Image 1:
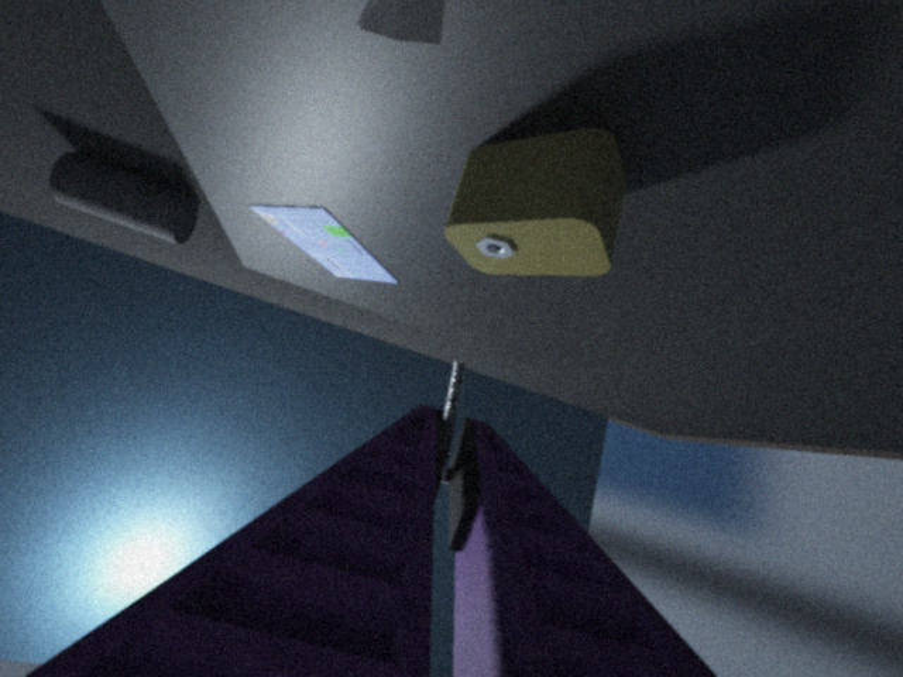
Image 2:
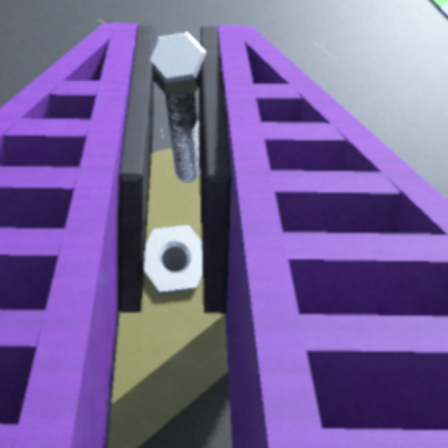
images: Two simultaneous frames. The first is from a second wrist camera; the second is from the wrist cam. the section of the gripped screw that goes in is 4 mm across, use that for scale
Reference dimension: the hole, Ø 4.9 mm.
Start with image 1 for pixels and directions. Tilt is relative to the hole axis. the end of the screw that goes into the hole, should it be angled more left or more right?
right
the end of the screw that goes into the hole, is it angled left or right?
left
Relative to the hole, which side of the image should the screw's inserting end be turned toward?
Right
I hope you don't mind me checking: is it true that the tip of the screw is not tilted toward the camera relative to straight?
Yes
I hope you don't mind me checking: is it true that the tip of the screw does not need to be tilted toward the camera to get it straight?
No
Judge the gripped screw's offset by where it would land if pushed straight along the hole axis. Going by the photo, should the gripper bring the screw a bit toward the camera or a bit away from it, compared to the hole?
A bit away from the camera, 7.3 mm.
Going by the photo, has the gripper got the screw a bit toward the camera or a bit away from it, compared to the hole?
A bit toward the camera, 7.3 mm.
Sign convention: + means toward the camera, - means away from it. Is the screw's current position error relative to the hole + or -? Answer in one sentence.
The error is +.
